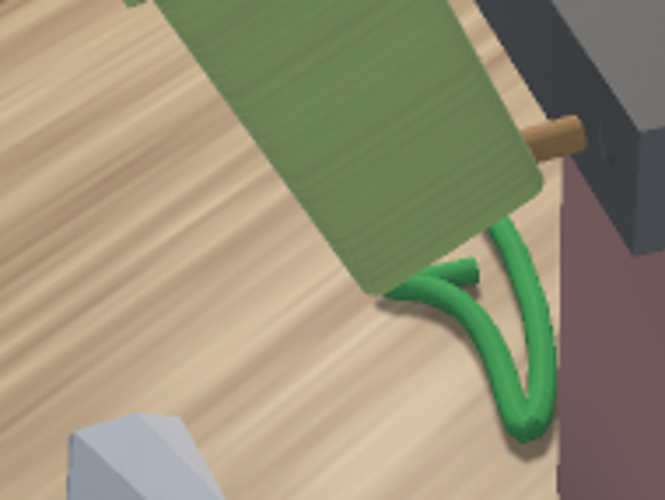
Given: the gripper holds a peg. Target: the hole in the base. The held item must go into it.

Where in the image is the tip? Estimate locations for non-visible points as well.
(578, 133)
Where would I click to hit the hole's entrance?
(606, 144)
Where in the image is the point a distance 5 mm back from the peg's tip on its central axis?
(537, 144)
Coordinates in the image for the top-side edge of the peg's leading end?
(573, 115)
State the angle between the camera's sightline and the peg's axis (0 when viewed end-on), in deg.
69.6
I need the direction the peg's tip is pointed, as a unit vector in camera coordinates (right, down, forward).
[0.91, -0.31, 0.29]
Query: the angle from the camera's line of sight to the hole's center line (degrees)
71.8
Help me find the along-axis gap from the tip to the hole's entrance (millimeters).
2.3
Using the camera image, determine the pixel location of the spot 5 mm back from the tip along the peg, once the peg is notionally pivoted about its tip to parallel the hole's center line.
(536, 142)
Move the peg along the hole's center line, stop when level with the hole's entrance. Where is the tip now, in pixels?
(596, 128)
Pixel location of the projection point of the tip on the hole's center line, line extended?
(587, 148)
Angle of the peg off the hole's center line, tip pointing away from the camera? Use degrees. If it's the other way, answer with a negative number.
3.0
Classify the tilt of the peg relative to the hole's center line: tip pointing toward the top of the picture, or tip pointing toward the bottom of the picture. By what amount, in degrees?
3.0° up
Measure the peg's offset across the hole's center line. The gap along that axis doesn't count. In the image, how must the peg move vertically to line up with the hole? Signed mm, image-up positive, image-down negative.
-1.9 mm
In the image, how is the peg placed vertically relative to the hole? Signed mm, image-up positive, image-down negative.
+1.9 mm
